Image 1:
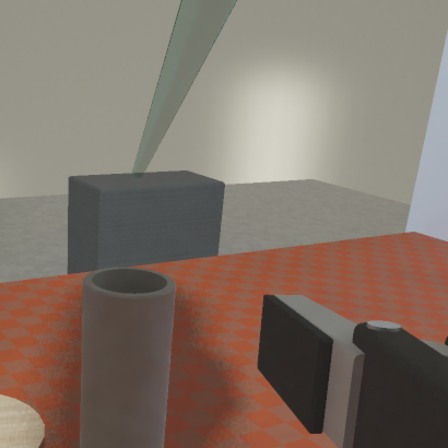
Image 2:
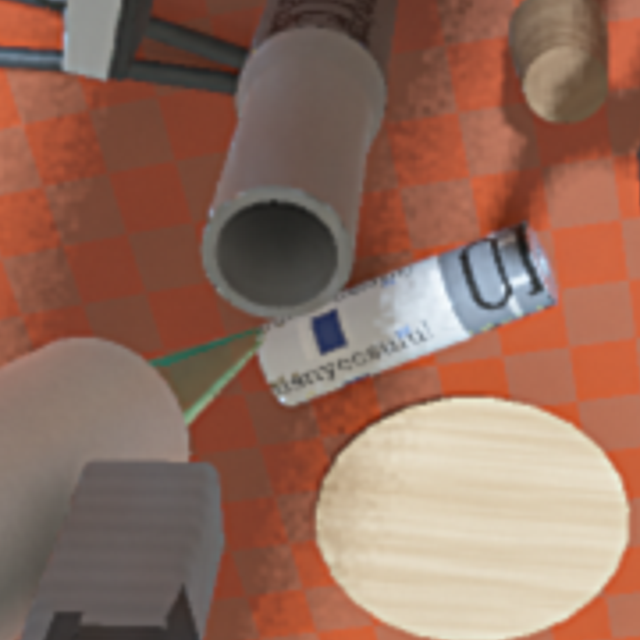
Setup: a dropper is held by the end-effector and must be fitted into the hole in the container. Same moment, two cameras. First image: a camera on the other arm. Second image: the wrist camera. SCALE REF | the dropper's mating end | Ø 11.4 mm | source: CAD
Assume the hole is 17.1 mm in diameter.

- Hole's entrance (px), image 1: (129, 280)
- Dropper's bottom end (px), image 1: (136, 175)
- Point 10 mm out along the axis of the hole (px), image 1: (131, 237)
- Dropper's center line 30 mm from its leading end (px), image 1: (194, 33)
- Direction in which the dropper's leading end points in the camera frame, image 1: [-0.36, 0.74, 0.57]
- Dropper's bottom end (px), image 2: (256, 337)
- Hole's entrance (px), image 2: (276, 255)
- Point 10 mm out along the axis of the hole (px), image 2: (268, 291)
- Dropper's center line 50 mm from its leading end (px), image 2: (80, 448)
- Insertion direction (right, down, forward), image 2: [0.00, -0.63, 0.78]
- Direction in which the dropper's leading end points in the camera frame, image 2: [0.21, -0.32, 0.92]
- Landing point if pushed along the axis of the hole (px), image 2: (275, 246)
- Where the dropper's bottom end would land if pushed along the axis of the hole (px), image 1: (131, 282)
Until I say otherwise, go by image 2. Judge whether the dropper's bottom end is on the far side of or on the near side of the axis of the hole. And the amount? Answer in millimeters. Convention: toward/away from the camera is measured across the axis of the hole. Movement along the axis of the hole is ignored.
Near side, 1.3 mm
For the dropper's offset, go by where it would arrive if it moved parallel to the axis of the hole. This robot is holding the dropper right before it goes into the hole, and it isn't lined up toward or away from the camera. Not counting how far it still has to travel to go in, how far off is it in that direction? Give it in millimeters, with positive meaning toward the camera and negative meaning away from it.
+1.3 mm
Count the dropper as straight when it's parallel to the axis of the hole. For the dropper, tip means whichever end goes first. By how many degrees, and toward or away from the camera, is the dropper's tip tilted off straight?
16 degrees, away from the camera.
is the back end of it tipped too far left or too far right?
left
